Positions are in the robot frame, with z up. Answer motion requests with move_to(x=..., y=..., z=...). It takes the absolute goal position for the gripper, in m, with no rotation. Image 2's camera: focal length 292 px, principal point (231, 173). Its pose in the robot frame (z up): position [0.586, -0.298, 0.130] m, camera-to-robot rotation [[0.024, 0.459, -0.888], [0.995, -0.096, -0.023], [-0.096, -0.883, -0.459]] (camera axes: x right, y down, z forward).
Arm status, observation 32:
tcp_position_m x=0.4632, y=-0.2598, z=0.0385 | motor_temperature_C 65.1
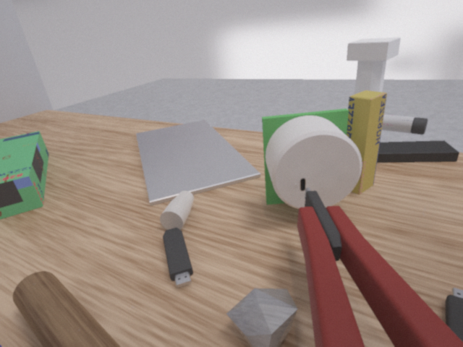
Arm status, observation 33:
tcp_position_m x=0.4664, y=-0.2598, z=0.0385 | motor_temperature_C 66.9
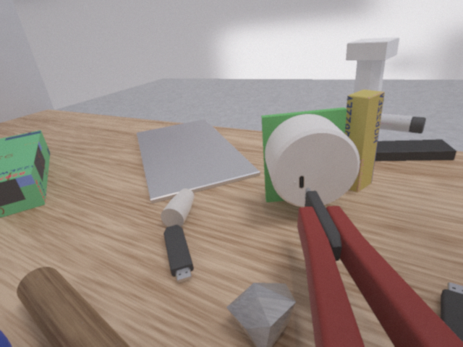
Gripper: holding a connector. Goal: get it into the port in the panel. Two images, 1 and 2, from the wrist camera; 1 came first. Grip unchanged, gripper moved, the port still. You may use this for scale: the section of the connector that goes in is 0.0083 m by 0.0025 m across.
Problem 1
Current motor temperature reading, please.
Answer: 66.9 C
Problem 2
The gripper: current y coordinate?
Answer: -0.2598 m
